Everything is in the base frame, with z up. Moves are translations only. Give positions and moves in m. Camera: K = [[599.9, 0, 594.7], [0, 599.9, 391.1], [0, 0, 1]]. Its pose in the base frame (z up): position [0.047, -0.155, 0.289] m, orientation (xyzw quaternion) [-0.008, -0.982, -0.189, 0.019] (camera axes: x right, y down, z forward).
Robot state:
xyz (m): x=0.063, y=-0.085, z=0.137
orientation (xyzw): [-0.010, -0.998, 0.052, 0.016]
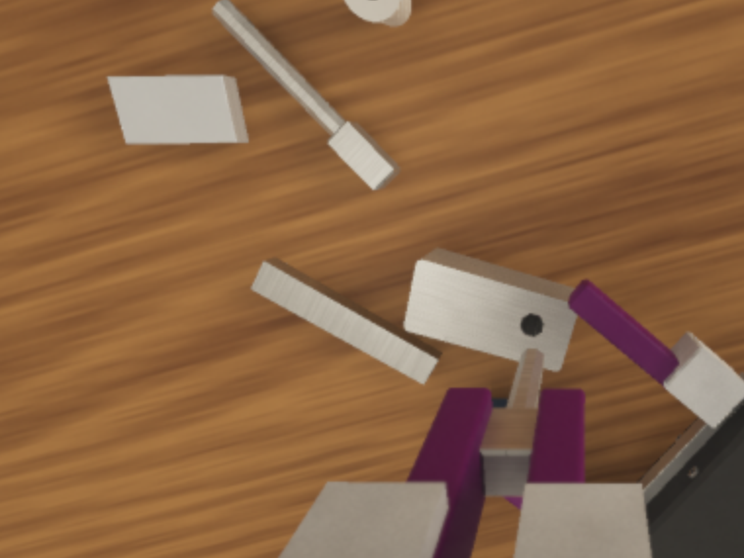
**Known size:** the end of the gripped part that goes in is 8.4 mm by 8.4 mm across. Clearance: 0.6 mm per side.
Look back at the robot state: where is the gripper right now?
x=0.063, y=-0.085, z=0.137
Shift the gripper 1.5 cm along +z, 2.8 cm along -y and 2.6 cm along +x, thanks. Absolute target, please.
x=0.089, y=-0.113, z=0.152
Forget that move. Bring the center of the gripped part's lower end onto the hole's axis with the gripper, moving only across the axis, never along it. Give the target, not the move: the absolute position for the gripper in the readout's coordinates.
x=0.066, y=-0.086, z=0.137
